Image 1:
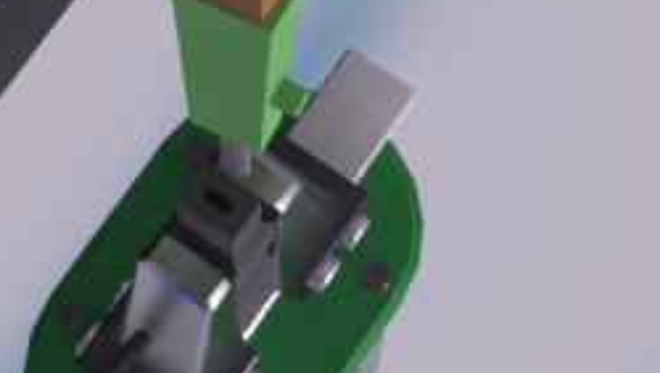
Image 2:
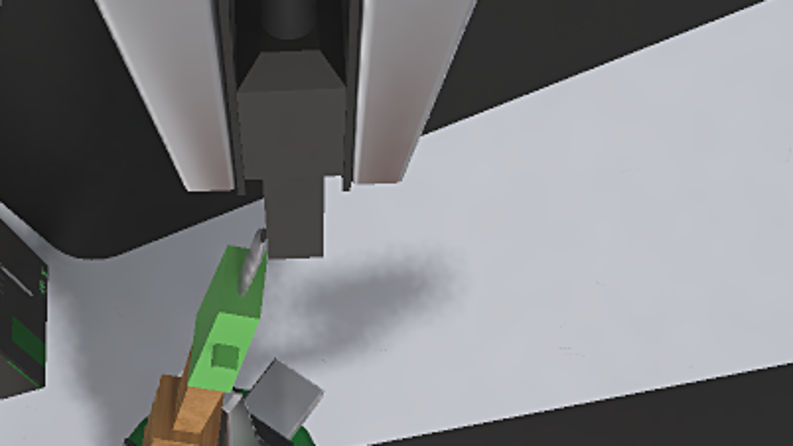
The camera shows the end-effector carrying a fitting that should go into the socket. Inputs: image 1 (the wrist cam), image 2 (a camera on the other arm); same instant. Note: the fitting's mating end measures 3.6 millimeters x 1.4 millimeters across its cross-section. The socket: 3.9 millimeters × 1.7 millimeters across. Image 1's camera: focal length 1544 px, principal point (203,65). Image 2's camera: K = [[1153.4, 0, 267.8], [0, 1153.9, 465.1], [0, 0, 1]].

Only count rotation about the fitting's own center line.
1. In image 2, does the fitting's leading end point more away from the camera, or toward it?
toward

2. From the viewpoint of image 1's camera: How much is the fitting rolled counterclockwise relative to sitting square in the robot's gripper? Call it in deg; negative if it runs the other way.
-30
